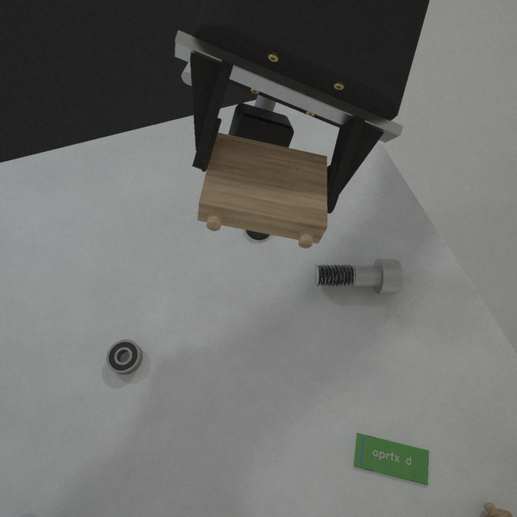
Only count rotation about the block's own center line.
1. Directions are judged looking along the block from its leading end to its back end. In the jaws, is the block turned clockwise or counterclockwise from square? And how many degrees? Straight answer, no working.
counterclockwise, 10 deg
